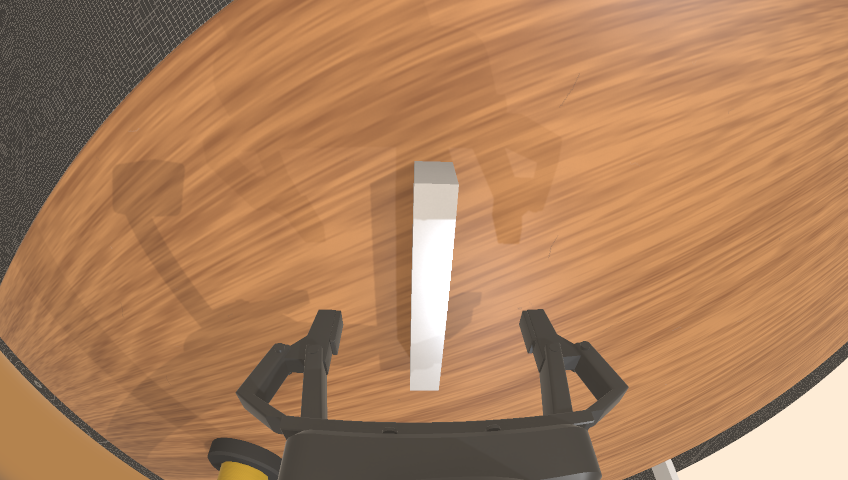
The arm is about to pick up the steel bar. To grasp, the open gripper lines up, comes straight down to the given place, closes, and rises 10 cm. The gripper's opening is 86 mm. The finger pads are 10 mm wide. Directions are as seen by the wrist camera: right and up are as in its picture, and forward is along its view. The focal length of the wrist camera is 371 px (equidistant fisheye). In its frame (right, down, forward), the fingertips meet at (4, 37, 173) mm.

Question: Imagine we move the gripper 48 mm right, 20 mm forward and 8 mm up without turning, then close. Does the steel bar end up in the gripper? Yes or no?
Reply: No
